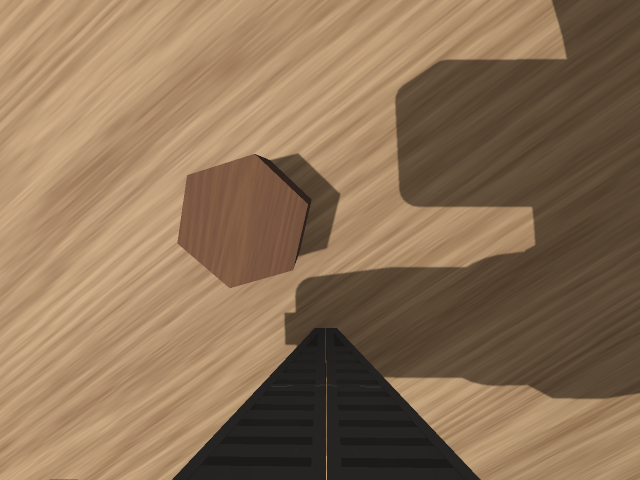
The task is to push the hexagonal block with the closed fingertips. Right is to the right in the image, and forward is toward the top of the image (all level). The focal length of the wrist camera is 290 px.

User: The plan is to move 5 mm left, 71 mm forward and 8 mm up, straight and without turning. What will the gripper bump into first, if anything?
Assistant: The hexagonal block
